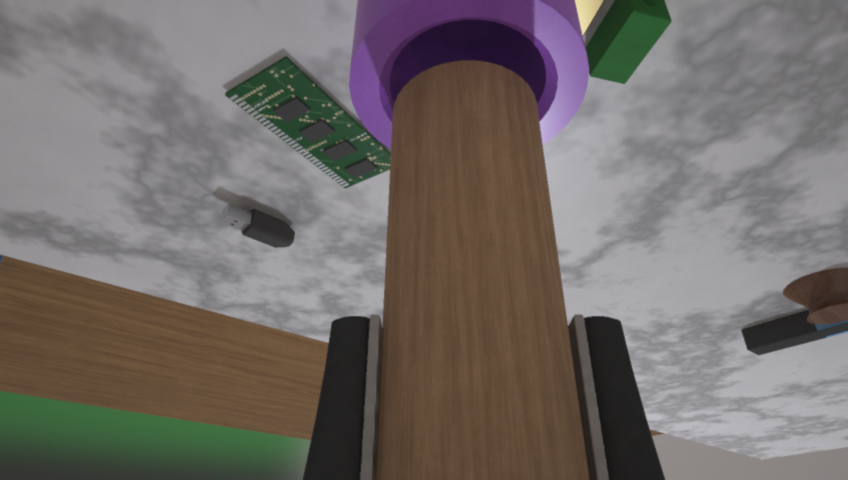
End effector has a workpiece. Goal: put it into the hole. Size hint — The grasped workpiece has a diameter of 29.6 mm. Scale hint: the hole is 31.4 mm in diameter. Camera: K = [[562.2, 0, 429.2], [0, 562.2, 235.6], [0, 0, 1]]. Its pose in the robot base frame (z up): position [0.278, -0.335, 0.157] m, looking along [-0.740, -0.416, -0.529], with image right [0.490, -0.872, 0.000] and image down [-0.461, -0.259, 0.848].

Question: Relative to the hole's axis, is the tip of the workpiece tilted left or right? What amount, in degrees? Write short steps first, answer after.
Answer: Tip at [464, 117]
50 mm back along its center line: [474, 348]
If it were straight, that would be at [474, 348]
The difference has a component of 0.0 px right
At about 6.3 px/mm, that's 0.0 / 6.3 = 0.0 mm
Its back end leans asin(0.0 / 50) = 0° that way
Final answer: 0°
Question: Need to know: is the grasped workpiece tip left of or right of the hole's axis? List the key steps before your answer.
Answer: Tip at [464, 117], hole at [467, 93]
Gap along the axis ≈ 1.4 mm
Pushed straight in, it lands at [464, 112]
Its miss has a component of 4.3 px left
Scale that way ≈ 4.93 px/mm
Offset = 4.3 / 4.93 = 0.9 mm
Final answer: Left
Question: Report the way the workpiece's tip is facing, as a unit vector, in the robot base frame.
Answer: [0.00, 0.00, -1.00]
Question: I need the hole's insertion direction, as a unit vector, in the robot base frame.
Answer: [0.00, 0.00, -1.00]
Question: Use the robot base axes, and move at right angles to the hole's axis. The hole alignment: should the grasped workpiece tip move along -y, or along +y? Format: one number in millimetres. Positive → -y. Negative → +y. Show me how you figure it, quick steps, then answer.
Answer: Move right ≈ 0.9 mm, along [0.57, -0.82, 0.00]
Move farther from the camera ≈ -5.3 mm, along [-0.82, -0.57, 0.00]
y: 0.9 × -0.82 + -5.3 × -0.57 = 2.3 mm
Final answer: -2.3
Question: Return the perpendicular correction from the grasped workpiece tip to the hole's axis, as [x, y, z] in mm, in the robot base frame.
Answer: [4.9, 2.3, 0.0]
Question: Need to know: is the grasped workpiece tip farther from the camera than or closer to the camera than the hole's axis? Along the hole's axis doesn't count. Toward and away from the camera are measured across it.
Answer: Farther
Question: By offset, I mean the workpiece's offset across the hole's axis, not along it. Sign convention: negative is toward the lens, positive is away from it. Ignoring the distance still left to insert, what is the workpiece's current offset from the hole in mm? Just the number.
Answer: 5.3
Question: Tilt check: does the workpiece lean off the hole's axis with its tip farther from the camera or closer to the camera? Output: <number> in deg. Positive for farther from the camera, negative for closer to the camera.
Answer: 0
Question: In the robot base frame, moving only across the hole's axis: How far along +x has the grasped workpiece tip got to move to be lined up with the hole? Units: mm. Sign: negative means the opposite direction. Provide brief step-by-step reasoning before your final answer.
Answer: Move right ≈ 0.9 mm, along [0.57, -0.82, 0.00]
Move farther from the camera ≈ -5.3 mm, along [-0.82, -0.57, 0.00]
x: 0.9 × 0.57 + -5.3 × -0.82 = 4.9 mm
Final answer: 4.9
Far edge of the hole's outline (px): [469, 145]
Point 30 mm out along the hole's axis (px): [474, 218]
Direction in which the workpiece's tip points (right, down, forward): [0.00, -0.85, 0.53]
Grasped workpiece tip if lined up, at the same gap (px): [468, 98]
